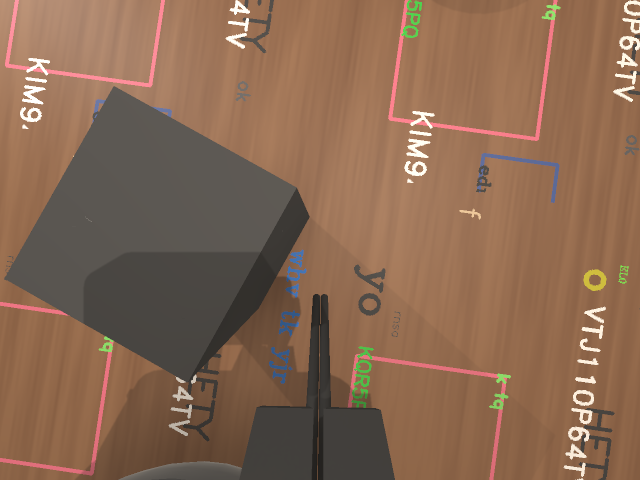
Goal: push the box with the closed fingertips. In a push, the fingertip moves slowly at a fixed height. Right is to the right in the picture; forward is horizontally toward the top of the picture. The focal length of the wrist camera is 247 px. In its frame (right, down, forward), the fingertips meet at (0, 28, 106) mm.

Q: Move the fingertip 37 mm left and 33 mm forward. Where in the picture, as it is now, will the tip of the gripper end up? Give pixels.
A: (235, 228)

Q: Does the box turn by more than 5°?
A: Yes

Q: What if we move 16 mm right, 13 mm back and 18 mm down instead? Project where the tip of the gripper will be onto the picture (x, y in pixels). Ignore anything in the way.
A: (353, 323)
